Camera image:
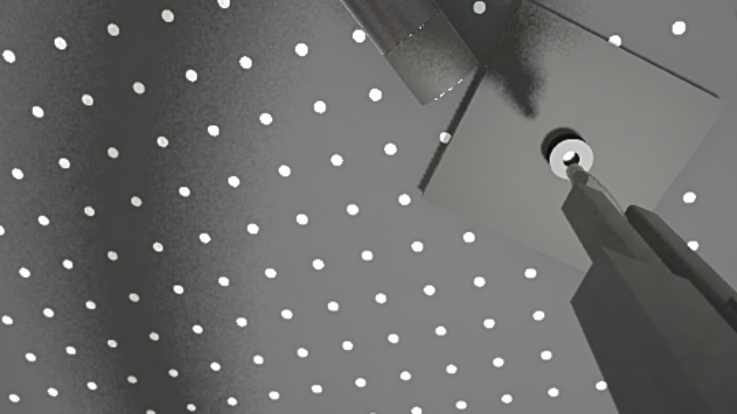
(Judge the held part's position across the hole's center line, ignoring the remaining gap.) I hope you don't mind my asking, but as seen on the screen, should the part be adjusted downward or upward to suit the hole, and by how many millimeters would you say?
Downward, 7 mm

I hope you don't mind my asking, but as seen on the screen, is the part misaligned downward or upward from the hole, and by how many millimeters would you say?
Upward, 7 mm

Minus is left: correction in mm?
7 mm

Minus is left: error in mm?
-7 mm

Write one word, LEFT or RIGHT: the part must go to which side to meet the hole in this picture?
RIGHT
